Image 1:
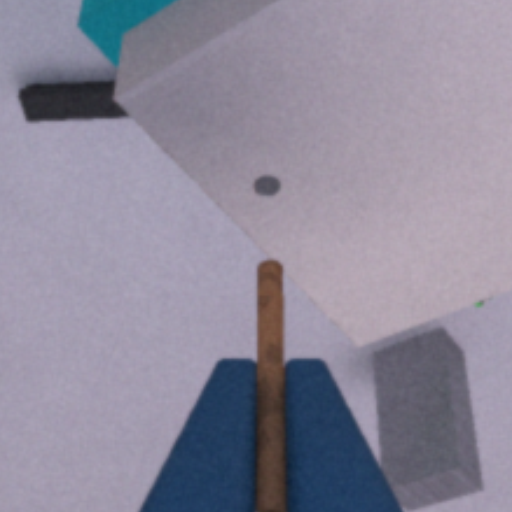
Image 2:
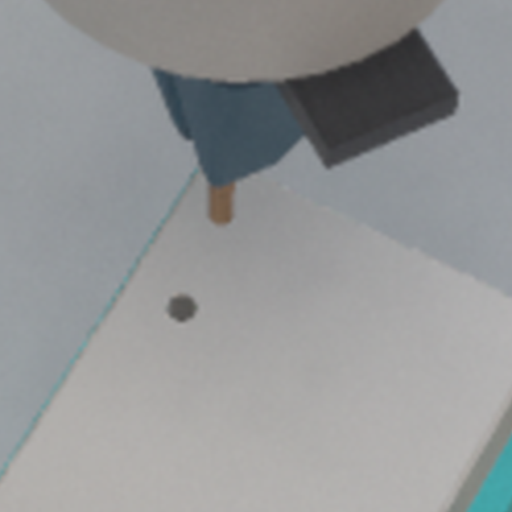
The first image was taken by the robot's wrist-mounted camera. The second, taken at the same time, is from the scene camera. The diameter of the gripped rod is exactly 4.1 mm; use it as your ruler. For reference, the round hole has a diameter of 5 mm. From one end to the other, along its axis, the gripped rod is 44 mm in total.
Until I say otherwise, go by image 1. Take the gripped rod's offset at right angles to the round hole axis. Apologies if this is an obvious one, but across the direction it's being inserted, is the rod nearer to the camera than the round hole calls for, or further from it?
nearer
